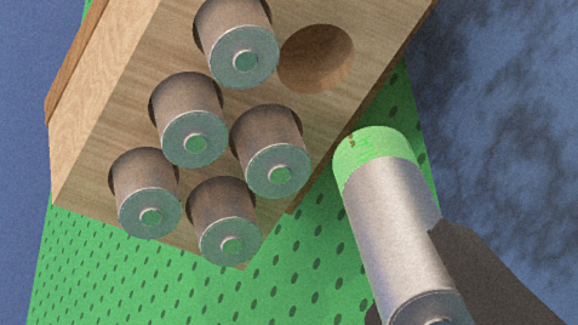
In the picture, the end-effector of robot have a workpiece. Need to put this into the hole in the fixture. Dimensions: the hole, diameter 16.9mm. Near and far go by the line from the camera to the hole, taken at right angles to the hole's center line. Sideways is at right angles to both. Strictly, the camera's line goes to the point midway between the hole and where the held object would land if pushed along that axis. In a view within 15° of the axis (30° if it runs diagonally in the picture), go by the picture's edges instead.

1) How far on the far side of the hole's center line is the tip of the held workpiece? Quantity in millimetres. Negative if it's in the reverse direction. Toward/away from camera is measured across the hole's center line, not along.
1

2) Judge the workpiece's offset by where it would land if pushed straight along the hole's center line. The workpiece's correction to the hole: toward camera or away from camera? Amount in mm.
Toward camera, 1 mm.

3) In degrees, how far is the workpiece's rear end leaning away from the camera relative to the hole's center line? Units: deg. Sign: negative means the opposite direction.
-4.0

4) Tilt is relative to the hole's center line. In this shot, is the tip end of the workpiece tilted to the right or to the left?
It's tilted to the right.

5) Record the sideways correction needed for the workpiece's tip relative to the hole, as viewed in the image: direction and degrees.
Left, 2.9°
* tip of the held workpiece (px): (371, 158)
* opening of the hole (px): (315, 59)
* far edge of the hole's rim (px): (329, 89)
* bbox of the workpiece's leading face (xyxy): [332, 124, 410, 191]
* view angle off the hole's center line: 30.6°
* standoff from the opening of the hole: 40 mm
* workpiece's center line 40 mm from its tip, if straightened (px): (439, 293)
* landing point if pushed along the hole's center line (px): (322, 61)
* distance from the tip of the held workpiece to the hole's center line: 2 mm
